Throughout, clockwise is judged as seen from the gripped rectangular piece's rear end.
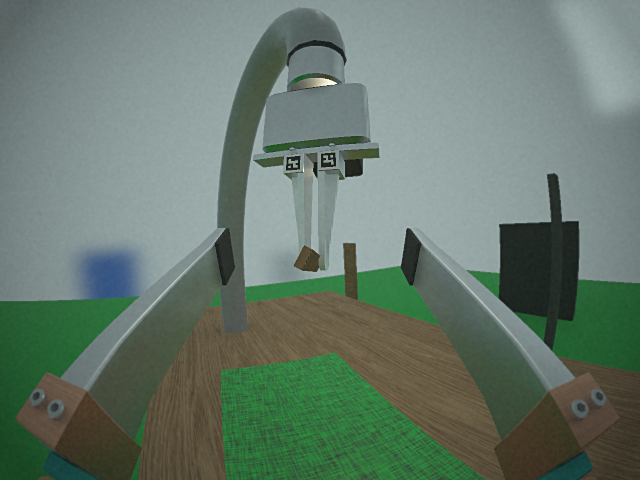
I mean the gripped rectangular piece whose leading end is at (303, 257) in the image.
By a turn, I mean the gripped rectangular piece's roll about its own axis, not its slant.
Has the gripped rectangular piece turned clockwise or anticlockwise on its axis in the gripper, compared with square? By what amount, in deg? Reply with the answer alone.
26° anticlockwise
